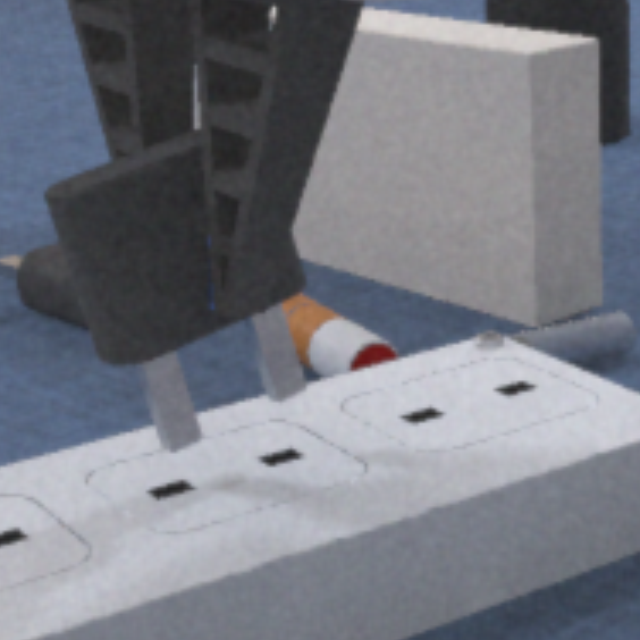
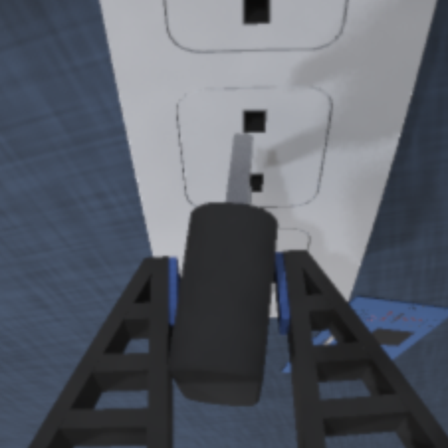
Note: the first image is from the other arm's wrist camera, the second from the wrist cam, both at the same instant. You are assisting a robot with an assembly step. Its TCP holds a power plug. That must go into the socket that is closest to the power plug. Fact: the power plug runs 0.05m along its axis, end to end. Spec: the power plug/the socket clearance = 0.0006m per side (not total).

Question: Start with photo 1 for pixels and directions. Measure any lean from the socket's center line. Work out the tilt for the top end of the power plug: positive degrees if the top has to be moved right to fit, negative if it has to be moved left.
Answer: +13°
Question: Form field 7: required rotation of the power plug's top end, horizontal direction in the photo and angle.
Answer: Right, 13°
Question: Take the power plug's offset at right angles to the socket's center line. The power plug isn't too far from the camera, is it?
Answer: Yes, it is.
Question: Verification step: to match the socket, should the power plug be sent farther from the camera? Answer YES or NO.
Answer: NO
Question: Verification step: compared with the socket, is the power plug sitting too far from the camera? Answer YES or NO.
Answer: YES
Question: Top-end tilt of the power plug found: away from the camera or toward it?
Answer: The top end is tilted 3° away from the camera.
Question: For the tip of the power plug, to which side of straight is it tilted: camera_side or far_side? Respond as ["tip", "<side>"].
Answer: ["tip", "camera_side"]
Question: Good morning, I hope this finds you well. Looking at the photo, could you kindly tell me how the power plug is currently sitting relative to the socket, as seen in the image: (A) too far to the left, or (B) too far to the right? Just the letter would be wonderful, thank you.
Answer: B
